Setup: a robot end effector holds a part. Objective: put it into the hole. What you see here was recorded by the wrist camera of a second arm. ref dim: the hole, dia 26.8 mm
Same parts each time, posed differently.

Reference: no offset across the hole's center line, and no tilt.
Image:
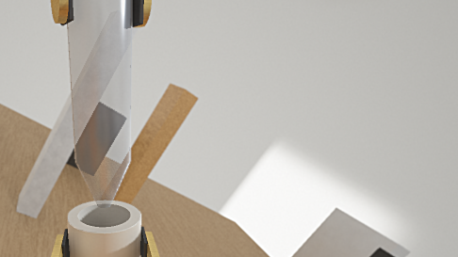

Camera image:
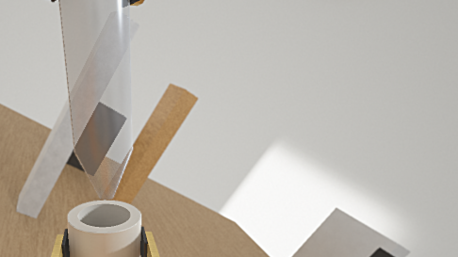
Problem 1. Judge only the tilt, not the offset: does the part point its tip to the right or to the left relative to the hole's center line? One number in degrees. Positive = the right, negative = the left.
2
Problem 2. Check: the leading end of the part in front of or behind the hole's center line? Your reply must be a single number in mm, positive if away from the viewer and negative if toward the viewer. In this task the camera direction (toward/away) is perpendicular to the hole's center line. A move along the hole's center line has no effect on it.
-5.8
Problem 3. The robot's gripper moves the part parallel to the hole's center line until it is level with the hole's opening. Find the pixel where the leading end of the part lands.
[106, 219]

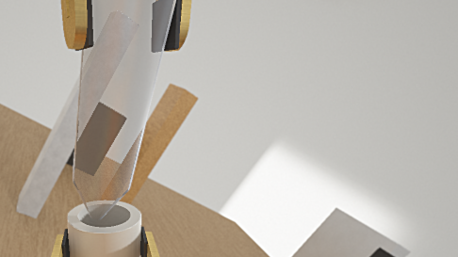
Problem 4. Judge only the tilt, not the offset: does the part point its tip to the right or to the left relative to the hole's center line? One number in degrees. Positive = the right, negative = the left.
-8
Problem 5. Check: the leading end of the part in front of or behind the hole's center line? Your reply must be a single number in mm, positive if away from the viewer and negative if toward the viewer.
-3.5
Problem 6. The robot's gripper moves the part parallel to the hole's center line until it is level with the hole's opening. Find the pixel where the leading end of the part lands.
[96, 217]

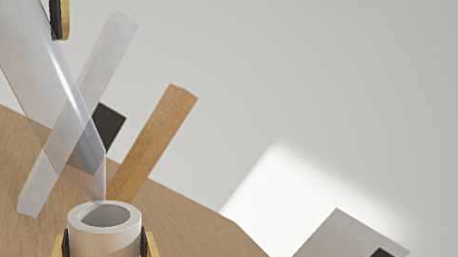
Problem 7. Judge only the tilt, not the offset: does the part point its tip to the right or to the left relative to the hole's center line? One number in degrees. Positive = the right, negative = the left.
22
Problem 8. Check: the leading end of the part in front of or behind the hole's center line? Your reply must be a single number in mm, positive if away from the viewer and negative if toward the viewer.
3.8
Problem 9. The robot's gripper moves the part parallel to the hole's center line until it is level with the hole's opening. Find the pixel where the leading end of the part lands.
[100, 211]

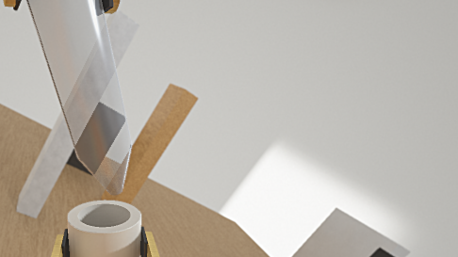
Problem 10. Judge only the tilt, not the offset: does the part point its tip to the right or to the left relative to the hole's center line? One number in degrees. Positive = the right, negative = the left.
13
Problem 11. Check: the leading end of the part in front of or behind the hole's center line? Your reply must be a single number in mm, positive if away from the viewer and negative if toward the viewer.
1.8
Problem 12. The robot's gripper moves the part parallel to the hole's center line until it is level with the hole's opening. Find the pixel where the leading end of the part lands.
[116, 212]

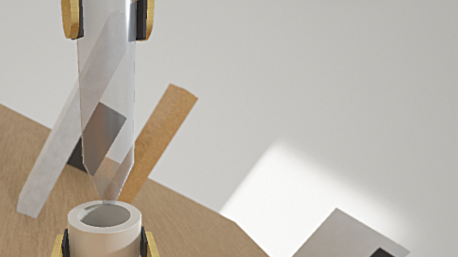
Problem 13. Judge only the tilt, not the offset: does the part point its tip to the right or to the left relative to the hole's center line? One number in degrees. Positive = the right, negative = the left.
0
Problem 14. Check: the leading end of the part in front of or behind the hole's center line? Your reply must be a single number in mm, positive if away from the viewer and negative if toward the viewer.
11.7
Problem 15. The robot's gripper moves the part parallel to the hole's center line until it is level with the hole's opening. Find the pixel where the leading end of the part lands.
[109, 205]

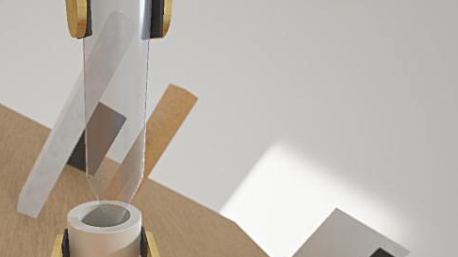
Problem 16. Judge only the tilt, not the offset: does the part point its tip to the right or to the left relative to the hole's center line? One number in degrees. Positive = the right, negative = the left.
-1
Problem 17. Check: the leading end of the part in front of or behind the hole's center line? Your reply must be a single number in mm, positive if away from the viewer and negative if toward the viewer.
-7.1
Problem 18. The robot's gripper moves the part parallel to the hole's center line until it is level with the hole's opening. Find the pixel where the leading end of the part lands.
[114, 220]

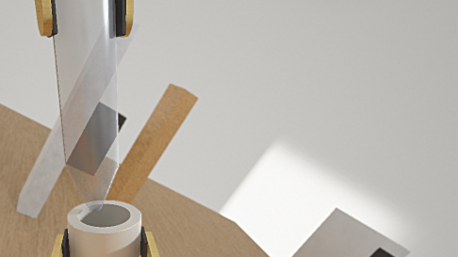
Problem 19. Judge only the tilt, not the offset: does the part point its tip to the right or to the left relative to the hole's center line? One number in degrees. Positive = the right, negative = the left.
1
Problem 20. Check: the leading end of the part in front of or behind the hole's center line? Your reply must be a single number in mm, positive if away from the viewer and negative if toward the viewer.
4.3
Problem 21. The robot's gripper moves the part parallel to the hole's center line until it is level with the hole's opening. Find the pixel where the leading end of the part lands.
[95, 211]
